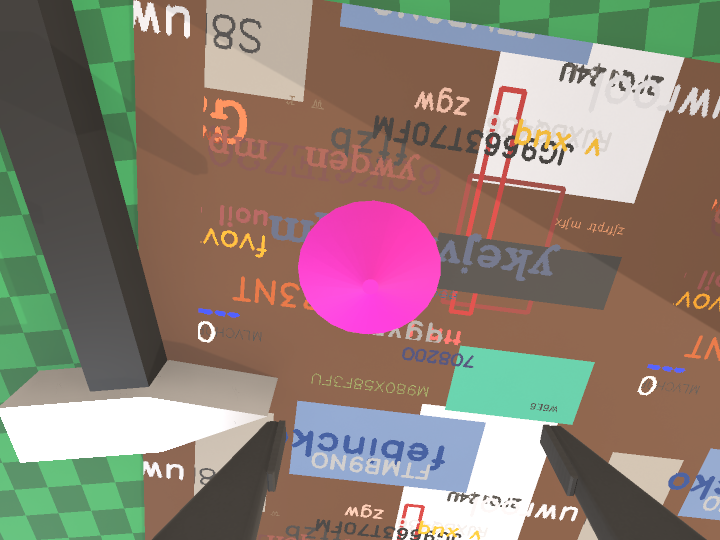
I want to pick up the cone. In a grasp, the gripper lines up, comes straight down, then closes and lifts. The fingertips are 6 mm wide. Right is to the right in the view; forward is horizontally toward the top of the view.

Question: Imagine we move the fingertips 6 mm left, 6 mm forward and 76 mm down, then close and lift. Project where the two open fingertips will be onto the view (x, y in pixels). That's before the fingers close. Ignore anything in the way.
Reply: [297, 299] and [466, 302]

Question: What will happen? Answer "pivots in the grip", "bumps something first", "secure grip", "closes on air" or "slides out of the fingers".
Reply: slides out of the fingers

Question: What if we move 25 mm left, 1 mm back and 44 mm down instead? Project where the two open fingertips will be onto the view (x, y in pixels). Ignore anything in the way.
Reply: [235, 351] and [432, 355]

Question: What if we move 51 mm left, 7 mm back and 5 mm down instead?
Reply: [119, 437] and [362, 441]

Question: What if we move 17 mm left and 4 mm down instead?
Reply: [227, 419] and [476, 423]

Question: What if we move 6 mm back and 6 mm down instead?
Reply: [290, 429] and [530, 433]
